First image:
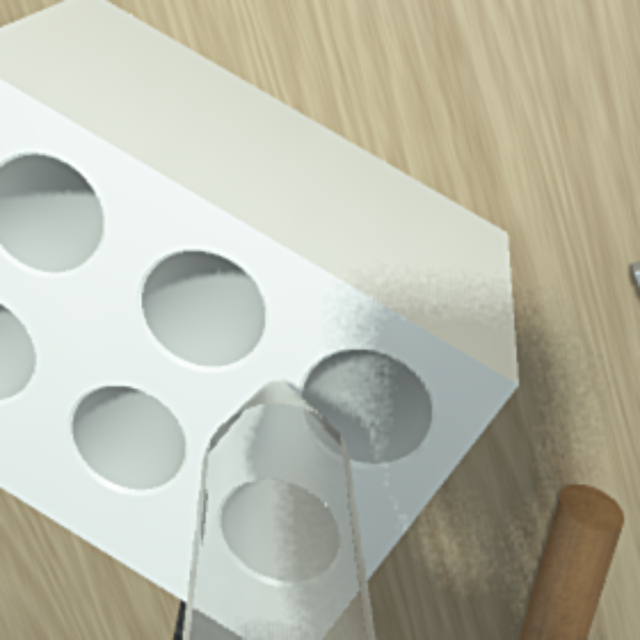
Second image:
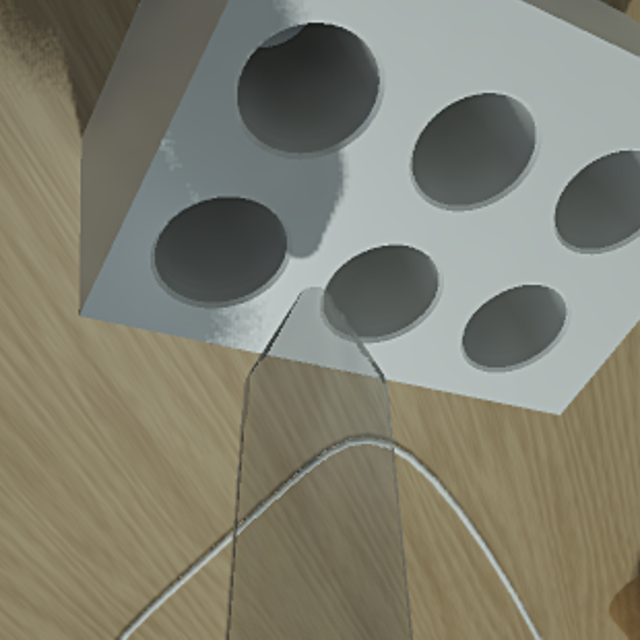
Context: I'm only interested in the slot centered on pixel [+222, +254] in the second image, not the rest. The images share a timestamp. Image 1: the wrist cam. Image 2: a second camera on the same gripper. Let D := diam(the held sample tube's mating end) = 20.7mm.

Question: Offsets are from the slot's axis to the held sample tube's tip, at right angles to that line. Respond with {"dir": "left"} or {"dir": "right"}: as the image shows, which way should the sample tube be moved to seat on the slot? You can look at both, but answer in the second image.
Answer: {"dir": "left"}

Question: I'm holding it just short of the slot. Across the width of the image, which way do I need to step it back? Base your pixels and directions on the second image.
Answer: To the left.

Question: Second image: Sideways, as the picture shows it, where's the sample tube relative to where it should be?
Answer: Too far right

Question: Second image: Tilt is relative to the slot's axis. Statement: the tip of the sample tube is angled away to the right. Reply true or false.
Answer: true

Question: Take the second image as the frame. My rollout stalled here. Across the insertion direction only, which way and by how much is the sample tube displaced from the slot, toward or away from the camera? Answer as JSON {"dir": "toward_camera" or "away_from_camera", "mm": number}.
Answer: {"dir": "away_from_camera", "mm": 8.1}
